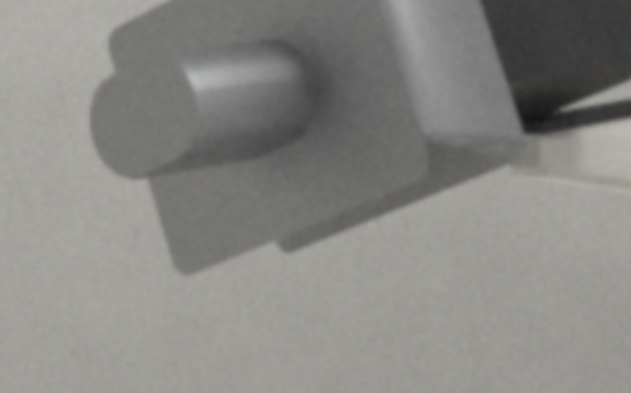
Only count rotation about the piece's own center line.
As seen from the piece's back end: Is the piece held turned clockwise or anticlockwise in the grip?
clockwise
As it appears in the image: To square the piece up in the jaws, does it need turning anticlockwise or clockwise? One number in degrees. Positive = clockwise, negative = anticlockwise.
18.6
